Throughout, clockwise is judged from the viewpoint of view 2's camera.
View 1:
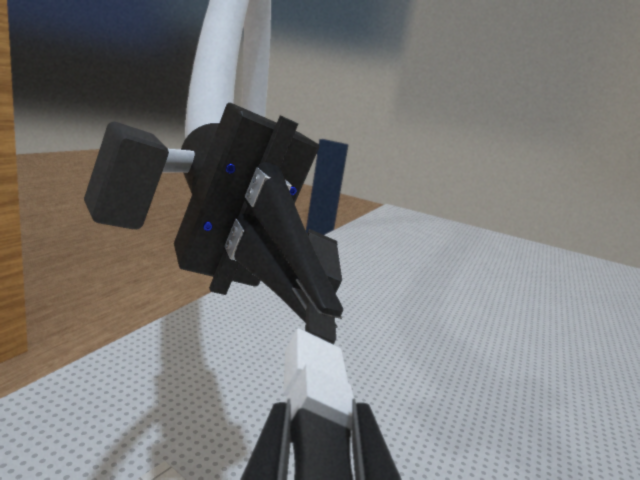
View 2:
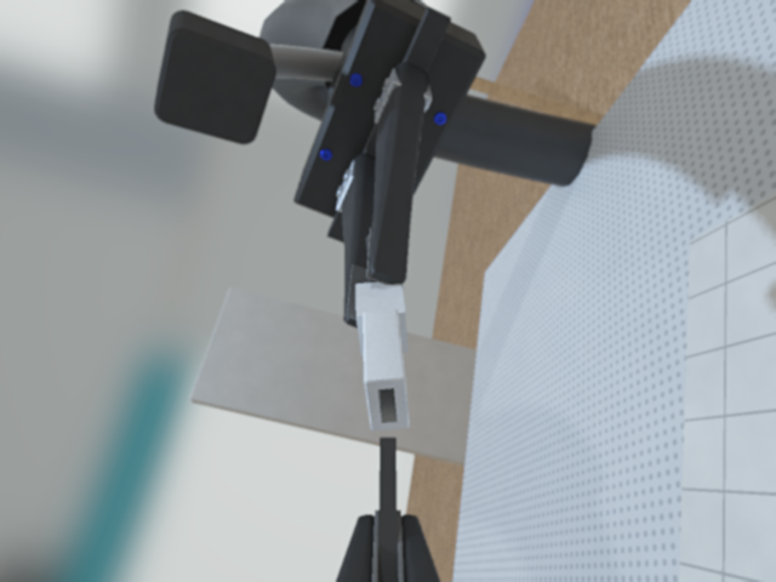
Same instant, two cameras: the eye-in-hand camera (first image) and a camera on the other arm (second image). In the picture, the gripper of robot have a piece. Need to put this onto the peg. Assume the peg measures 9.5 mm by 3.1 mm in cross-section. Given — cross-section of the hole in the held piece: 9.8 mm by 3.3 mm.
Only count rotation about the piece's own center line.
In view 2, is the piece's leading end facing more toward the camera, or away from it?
Toward
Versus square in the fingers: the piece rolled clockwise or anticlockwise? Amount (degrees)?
28° anticlockwise
